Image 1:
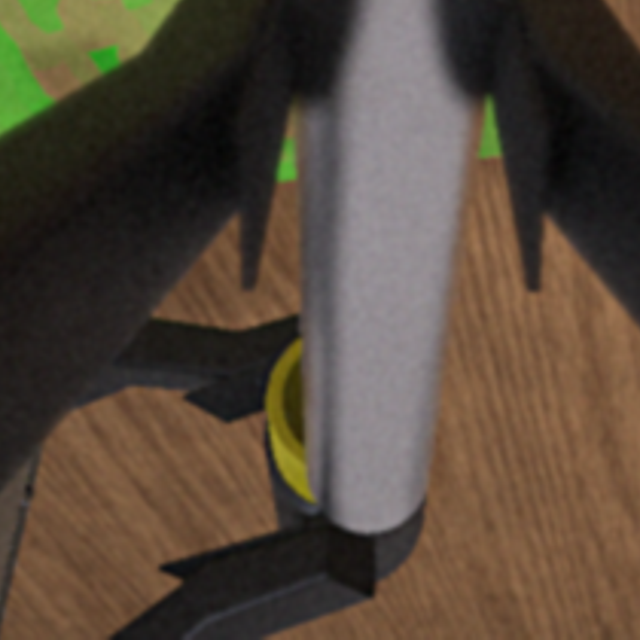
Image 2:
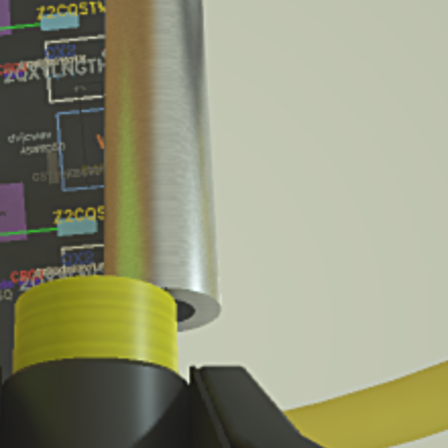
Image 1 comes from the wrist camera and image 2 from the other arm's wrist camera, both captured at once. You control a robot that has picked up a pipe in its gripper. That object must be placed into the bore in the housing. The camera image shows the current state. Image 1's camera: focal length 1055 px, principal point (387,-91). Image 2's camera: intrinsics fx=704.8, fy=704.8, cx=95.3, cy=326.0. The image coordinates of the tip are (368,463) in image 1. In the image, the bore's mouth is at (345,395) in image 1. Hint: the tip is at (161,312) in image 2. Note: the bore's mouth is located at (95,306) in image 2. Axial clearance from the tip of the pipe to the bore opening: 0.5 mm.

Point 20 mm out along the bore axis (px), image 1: (341,332)

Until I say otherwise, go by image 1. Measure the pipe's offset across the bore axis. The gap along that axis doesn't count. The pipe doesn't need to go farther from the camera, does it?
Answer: Yes, it does.

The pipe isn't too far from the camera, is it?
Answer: No, it isn't.
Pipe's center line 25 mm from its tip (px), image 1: (372,389)
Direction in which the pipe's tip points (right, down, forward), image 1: [-0.04, 0.76, 0.65]

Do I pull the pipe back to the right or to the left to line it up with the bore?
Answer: left
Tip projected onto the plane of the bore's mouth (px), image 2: (161,315)
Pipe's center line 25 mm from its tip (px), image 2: (158,181)
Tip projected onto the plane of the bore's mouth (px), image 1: (368,465)
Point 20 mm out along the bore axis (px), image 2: (95,195)

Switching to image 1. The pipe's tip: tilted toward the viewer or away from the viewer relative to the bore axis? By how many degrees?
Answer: 1 degree away

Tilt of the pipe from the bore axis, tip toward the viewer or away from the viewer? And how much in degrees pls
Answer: 1 degree away

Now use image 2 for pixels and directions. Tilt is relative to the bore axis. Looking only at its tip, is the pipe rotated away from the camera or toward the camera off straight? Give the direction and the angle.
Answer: Toward the camera, 2°

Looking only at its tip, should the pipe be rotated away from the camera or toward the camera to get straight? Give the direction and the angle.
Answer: Away from the camera, 2°
